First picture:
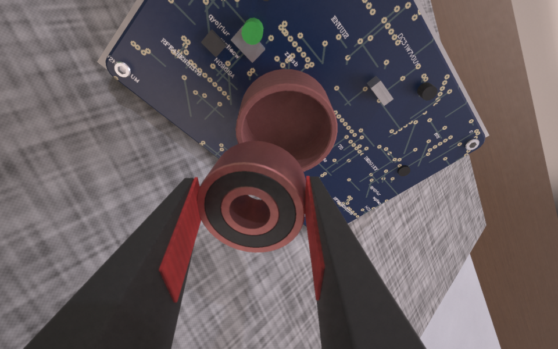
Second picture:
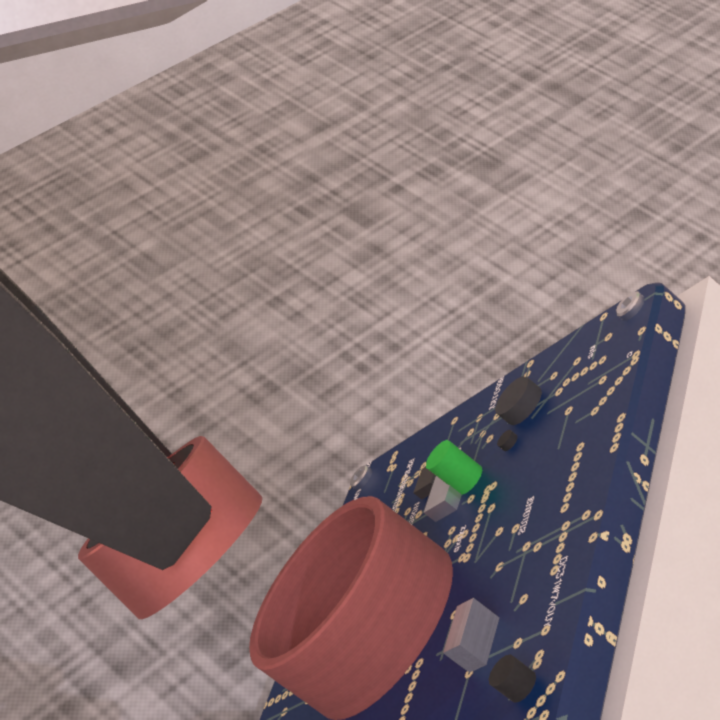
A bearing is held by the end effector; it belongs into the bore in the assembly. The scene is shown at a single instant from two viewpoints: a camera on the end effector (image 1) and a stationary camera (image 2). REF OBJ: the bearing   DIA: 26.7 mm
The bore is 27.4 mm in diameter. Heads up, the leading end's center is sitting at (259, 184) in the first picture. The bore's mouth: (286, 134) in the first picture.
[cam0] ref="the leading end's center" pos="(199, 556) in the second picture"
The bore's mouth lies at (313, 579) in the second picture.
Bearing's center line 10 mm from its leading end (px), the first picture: (252, 204)
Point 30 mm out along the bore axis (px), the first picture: (291, 200)
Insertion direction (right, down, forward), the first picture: [-0.01, -0.60, 0.80]
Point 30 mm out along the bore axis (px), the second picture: (159, 465)
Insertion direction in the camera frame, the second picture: [0.75, 0.60, 0.28]
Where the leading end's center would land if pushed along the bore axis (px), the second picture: (269, 607)
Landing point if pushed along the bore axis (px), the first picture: (261, 157)

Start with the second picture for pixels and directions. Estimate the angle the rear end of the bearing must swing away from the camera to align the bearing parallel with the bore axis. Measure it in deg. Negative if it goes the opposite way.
-6

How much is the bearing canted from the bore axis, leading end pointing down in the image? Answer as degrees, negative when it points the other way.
+9

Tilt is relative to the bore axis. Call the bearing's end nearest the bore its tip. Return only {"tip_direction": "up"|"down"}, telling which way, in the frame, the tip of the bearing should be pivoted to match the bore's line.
{"tip_direction": "up"}

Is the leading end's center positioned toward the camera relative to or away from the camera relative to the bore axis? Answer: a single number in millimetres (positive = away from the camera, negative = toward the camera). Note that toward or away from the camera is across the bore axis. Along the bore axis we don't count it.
+9.1

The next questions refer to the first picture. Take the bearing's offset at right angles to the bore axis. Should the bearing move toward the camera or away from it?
toward

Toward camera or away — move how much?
8.4 mm toward the camera.

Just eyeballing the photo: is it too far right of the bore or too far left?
It's too far left.

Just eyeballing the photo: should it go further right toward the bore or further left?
It should go further right.
